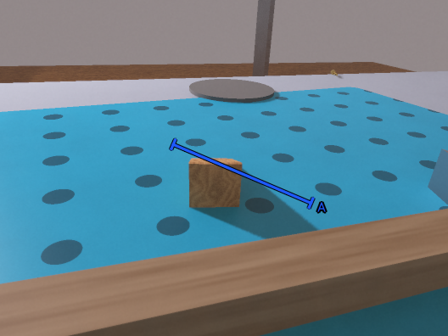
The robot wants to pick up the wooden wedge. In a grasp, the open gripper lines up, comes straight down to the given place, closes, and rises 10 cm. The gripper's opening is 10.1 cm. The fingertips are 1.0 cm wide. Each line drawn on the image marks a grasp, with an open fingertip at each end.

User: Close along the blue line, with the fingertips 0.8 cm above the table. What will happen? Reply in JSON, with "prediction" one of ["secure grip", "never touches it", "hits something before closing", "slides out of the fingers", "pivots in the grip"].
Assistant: {"prediction": "slides out of the fingers"}
